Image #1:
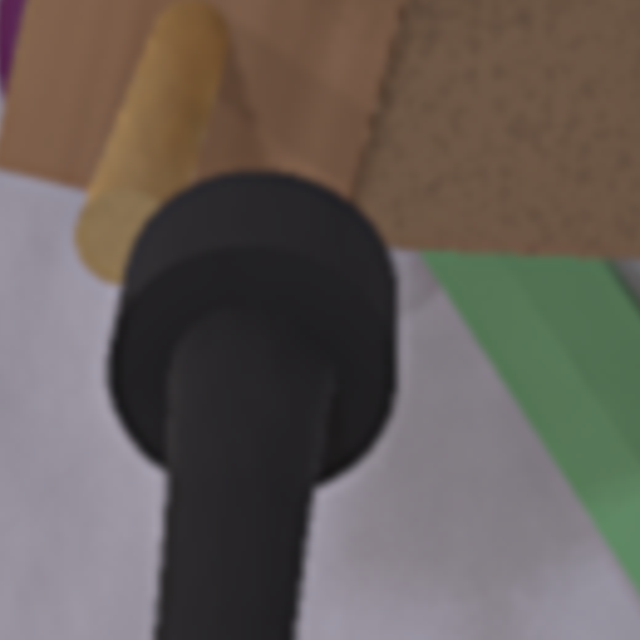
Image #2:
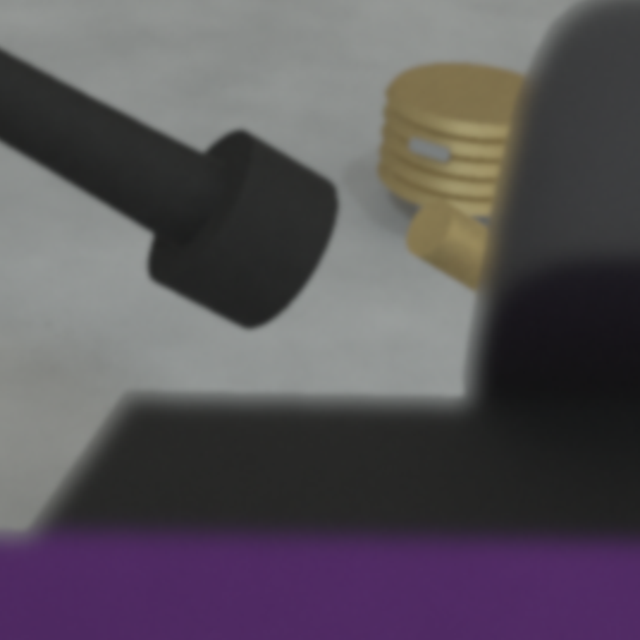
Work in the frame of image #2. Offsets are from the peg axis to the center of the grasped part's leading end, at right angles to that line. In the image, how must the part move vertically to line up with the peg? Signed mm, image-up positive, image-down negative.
+9 mm

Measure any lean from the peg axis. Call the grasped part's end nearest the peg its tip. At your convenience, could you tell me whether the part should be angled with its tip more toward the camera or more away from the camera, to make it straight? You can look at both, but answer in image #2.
Away

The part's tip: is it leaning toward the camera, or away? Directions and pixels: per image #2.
toward

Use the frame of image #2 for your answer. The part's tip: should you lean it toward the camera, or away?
away
